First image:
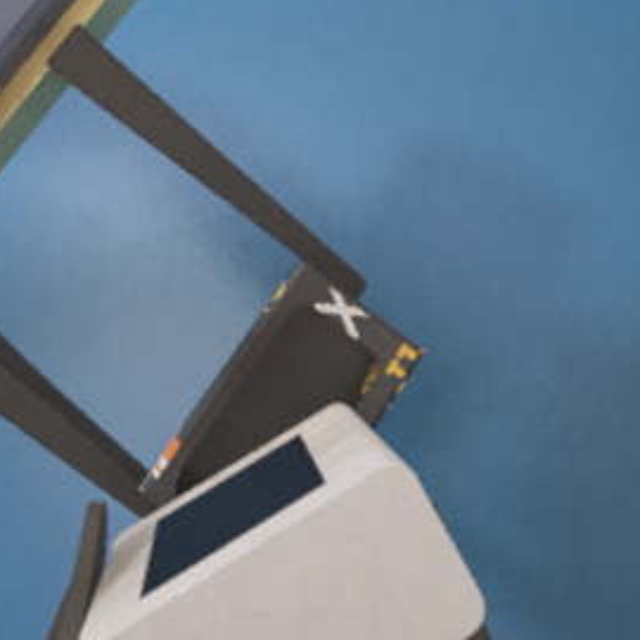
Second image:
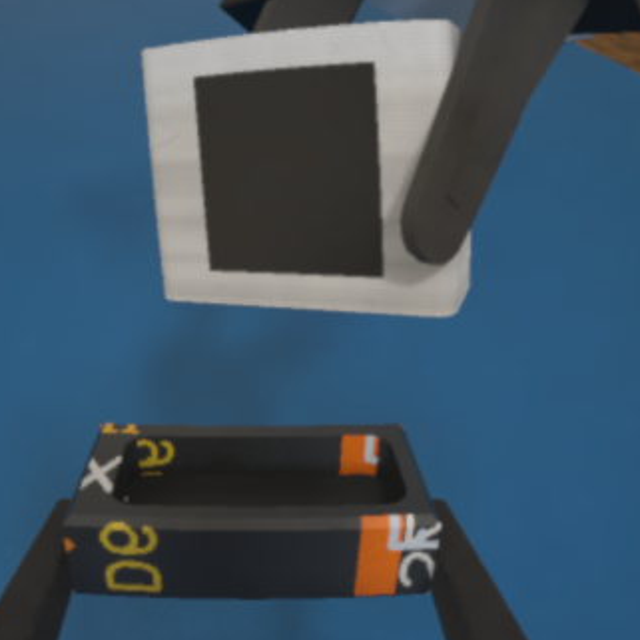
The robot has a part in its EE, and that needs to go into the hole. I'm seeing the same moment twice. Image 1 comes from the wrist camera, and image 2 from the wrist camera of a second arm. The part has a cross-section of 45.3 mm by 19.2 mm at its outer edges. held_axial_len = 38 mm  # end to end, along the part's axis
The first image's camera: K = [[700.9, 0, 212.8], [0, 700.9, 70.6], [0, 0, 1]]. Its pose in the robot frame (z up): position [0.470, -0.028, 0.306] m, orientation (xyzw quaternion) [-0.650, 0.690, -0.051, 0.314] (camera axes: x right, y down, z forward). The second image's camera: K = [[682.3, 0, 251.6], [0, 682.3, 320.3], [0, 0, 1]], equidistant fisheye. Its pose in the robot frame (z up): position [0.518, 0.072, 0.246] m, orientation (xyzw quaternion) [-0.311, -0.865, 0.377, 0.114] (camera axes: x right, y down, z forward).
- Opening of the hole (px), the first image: [277, 425]
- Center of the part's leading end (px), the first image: [257, 524]
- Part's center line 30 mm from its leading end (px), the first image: [271, 609]
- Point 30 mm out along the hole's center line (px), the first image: [278, 468]
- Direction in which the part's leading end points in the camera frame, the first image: [0.00, 0.28, 0.96]
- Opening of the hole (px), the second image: [259, 469]
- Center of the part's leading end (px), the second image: [316, 290]
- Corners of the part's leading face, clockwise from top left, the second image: [158, 300], [215, 270], [471, 281], [454, 318]
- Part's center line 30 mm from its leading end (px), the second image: [305, 93]
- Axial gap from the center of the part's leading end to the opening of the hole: 31.0 mm
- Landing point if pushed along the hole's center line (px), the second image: [310, 462]
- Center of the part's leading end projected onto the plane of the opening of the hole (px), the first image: [260, 468]

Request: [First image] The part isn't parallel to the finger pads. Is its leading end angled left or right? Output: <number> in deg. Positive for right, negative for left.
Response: 0

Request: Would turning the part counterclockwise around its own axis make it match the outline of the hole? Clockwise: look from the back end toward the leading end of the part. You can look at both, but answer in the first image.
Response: Yes

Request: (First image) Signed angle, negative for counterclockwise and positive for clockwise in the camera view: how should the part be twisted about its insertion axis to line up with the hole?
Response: -25°

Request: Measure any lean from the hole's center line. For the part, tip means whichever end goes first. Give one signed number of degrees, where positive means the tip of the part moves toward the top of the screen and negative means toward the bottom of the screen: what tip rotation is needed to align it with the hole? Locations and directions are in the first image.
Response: 2

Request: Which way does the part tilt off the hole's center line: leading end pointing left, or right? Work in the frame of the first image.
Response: Left

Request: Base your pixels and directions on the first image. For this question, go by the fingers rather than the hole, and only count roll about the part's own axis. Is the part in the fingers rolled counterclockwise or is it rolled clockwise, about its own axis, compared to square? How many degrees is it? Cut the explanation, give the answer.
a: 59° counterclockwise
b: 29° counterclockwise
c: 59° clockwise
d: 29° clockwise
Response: b

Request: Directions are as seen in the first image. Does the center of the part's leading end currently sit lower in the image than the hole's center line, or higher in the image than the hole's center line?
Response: Lower

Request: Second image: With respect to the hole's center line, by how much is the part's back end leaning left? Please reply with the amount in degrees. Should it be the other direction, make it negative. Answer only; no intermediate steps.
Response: +4

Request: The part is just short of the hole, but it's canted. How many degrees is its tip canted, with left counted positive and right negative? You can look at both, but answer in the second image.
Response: -4°

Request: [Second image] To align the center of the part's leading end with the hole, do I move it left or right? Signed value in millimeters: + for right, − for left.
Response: -8.6

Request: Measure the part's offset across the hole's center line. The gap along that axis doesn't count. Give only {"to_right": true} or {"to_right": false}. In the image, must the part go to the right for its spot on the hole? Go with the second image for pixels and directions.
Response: {"to_right": false}
